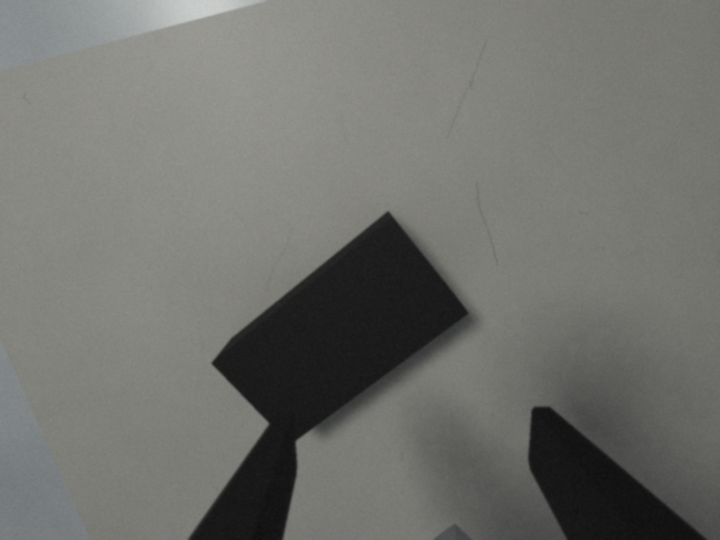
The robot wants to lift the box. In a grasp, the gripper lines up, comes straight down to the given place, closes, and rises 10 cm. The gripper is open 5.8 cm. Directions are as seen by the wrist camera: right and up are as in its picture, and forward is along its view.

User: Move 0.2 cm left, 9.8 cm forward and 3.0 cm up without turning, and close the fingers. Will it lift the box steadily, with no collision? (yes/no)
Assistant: no

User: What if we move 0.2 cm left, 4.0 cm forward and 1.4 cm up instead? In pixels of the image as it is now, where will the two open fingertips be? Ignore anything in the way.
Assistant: (306, 352) and (475, 348)

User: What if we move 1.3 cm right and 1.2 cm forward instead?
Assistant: (349, 421) and (558, 417)
